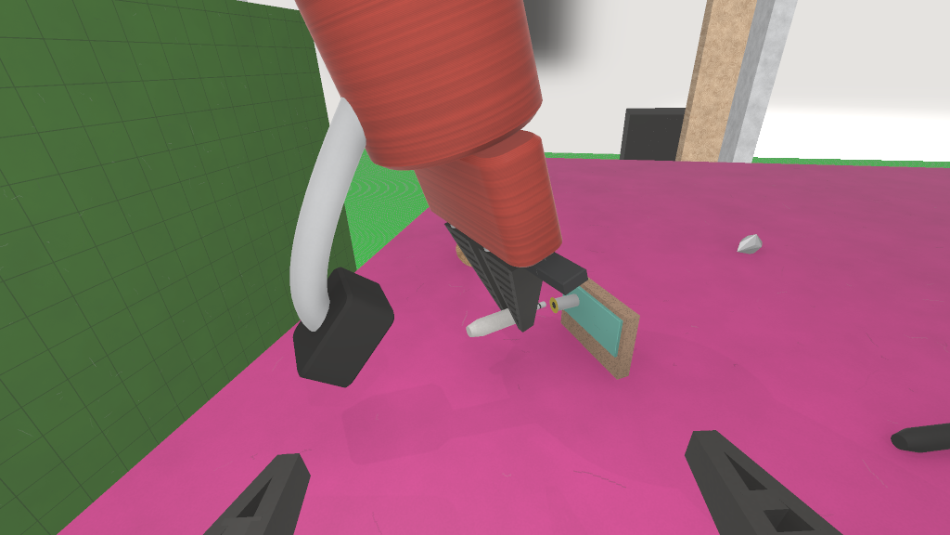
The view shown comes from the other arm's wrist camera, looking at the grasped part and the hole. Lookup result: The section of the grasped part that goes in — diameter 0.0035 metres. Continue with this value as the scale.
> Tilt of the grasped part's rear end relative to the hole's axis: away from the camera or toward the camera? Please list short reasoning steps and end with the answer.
If it were straight, the grasped part would be seen about 64° from end-on
It's seen about 58° from end-on
Its rear end leans 64 - 58 = 6° toward the camera, so its tip points away from the camera
Final answer: toward
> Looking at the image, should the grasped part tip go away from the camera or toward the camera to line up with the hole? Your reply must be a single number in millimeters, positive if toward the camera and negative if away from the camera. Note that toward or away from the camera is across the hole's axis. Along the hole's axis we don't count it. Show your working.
Tip at (545, 303), hole at (553, 305)
Gap along the axis ≈ 4.1 mm
Pushed straight in, it lands at (550, 302)
Its miss has a component of 2.1 px away from the camera
Scale that way ≈ 0.77 px/mm
Offset = 2.1 / 0.77 = 2.7 mm
Final answer: +2.7
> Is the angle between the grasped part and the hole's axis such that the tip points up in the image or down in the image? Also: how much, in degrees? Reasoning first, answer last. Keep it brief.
Tip at (545, 303)
50 mm back along its center line: (471, 330)
If it were straight, that would be at (466, 322)
The difference has a component of 8.9 px down in the image
At about 1.83 px/mm, that's 8.9 / 1.83 = 4.9 mm
Its rear end leans asin(4.9 / 50) = 6° that way, so its tip points up in the image
Final answer: up, 6°
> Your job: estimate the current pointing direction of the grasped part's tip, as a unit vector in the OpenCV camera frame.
[0.87, -0.26, 0.41]
